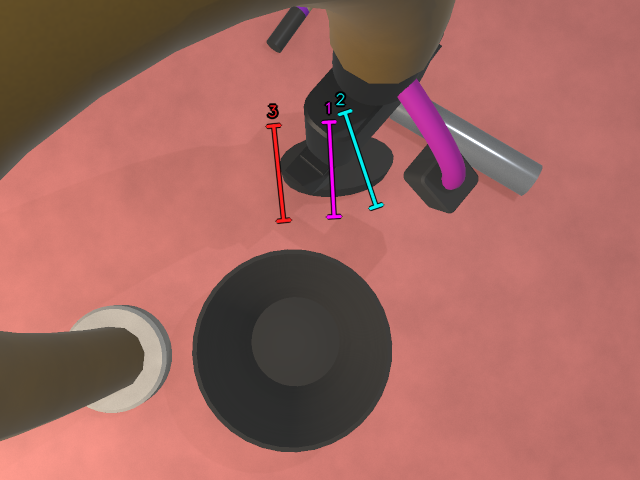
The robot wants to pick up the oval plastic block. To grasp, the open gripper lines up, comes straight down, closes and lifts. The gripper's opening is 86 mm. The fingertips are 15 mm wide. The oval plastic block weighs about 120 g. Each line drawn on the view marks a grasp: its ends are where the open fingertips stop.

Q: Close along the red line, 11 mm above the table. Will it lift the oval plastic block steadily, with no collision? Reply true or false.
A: false
